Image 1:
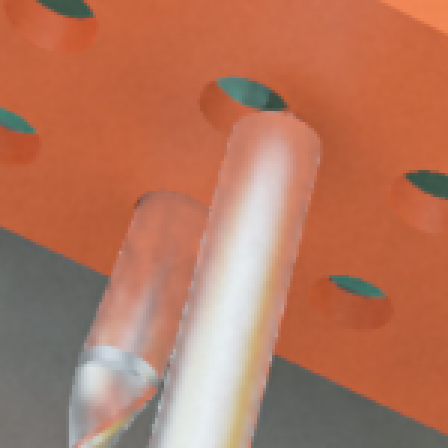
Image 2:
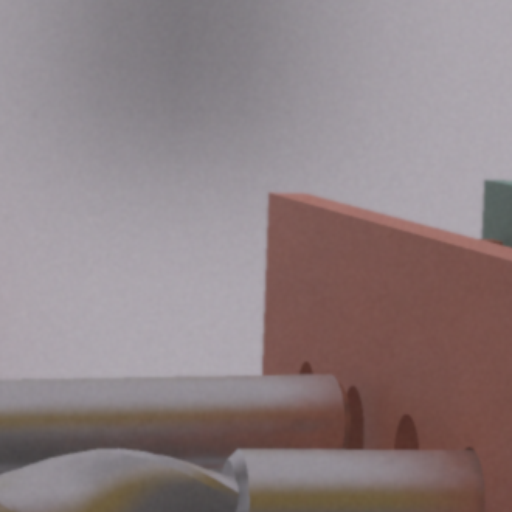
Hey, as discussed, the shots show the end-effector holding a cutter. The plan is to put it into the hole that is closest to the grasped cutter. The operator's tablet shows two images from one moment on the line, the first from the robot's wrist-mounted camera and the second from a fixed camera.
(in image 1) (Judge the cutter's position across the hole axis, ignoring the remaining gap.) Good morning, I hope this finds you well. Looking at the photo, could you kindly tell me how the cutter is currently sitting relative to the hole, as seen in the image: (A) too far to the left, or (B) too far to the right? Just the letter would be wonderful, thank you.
B
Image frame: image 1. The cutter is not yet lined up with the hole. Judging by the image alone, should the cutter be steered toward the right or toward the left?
Toward the left
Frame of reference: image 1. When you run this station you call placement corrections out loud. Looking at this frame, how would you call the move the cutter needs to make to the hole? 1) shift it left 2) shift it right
1
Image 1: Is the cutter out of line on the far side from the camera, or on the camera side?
On the camera side, 1.0 mm.
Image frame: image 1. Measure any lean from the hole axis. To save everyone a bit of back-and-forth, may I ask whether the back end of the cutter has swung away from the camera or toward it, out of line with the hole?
Away
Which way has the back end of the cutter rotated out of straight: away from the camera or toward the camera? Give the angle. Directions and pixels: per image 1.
Away from the camera, 1.5°
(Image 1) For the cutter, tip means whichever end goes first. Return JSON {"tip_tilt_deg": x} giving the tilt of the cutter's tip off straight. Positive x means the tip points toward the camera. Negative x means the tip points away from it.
{"tip_tilt_deg": 1.5}
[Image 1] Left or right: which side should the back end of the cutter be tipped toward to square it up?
Left
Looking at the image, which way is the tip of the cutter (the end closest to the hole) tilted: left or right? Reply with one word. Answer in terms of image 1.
left
